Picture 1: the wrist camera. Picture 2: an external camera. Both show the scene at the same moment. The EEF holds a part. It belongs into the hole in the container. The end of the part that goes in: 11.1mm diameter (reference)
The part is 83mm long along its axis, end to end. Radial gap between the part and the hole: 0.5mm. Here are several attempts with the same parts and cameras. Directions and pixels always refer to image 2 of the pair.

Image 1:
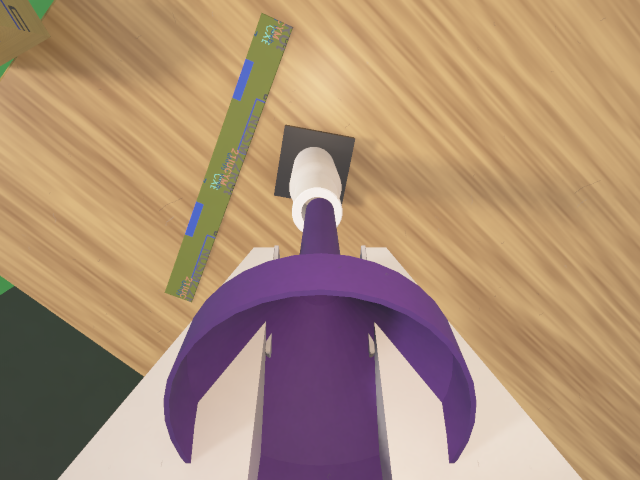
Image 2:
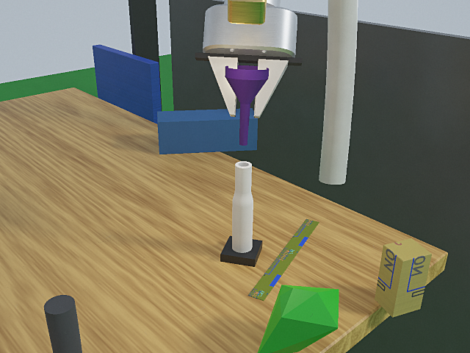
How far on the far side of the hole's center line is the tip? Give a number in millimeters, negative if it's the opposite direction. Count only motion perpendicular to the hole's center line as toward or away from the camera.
-7.4

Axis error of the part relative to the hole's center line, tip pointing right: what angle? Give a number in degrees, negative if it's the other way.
-2
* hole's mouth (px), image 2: (243, 164)

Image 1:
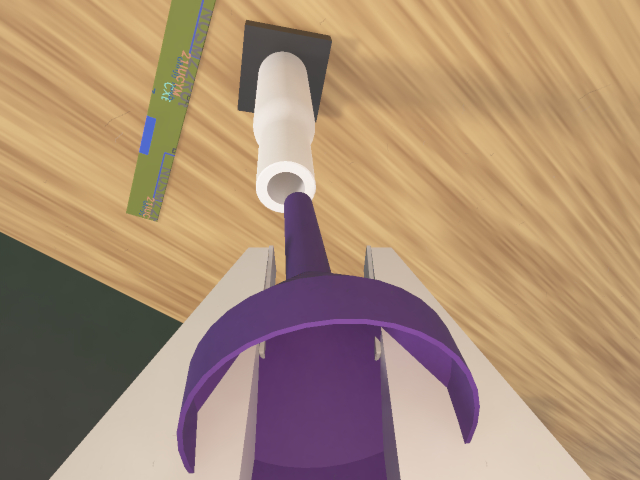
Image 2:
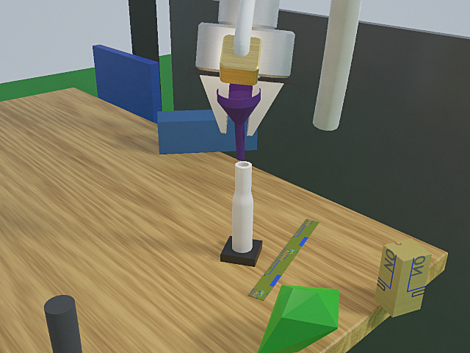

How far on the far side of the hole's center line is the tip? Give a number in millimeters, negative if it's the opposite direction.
2.5

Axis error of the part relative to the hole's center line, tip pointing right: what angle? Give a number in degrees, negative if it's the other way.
2
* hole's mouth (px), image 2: (243, 164)

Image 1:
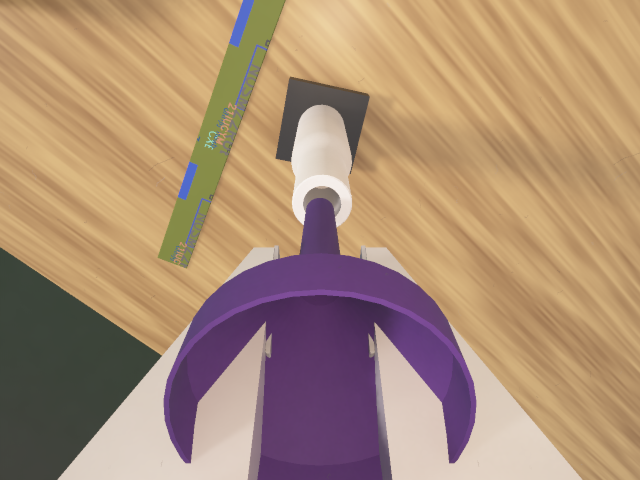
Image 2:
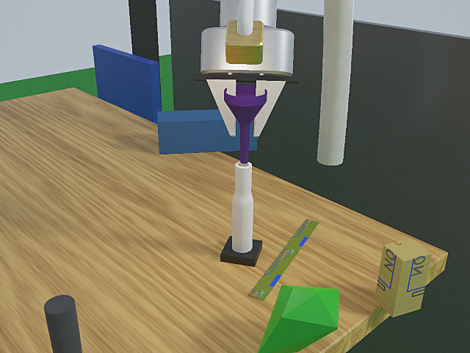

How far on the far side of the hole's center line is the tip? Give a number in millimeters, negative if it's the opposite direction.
1.5

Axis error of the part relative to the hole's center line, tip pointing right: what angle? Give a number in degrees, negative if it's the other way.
0
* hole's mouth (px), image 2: (243, 164)

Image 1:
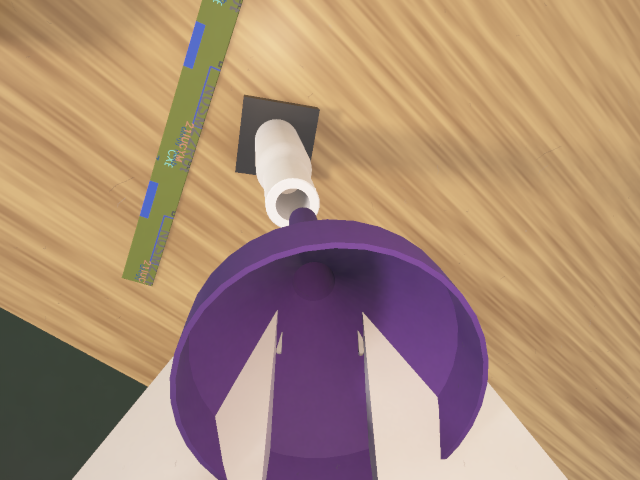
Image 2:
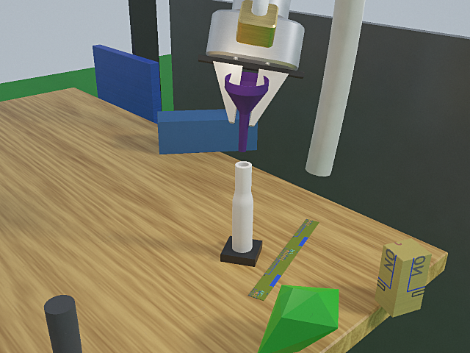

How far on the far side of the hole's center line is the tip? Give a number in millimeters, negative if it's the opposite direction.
-0.5

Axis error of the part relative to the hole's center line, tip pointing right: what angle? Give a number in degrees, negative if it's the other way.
-3
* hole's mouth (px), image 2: (243, 164)

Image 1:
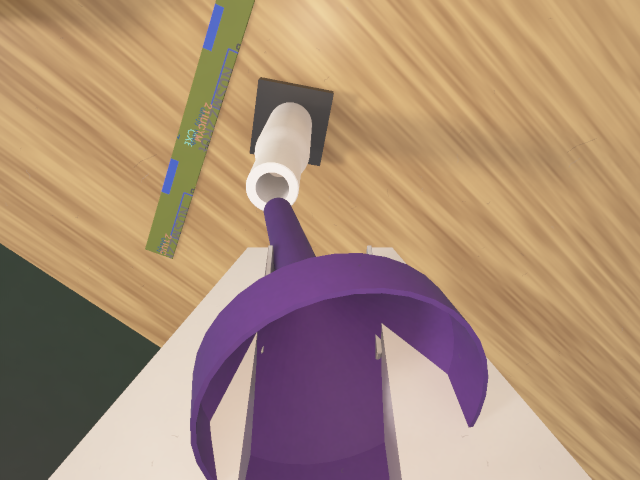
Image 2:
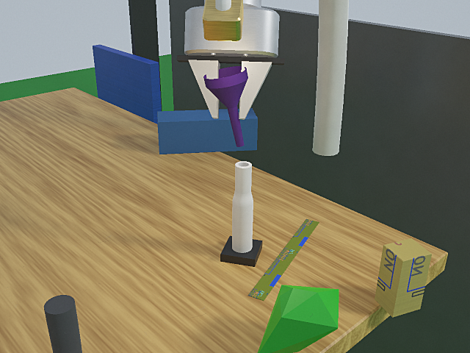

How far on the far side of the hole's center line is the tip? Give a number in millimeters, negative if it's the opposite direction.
-0.7

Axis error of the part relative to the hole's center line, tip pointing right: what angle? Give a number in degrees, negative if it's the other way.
12
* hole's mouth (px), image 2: (243, 164)
